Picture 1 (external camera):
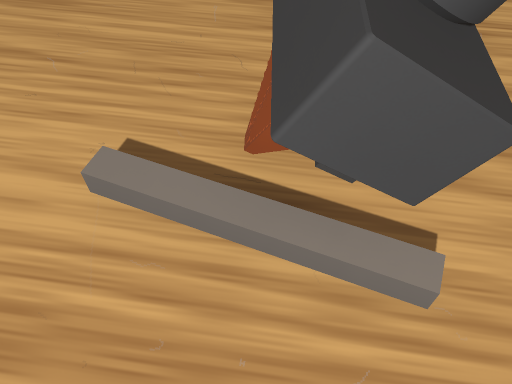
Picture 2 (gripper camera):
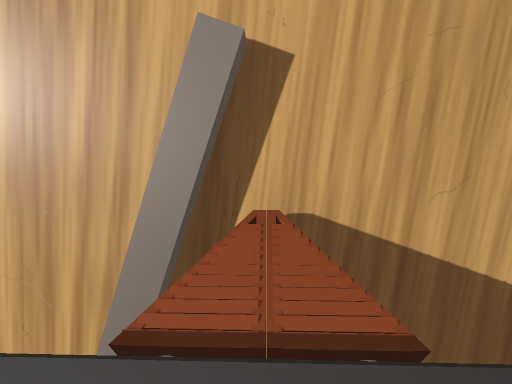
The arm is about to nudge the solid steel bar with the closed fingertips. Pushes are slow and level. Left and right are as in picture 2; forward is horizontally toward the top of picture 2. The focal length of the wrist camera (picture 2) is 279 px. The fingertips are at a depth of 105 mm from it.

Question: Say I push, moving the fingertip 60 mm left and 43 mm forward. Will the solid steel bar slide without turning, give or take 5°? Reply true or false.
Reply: false

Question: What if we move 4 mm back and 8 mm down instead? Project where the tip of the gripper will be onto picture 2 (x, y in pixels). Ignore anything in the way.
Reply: (266, 218)
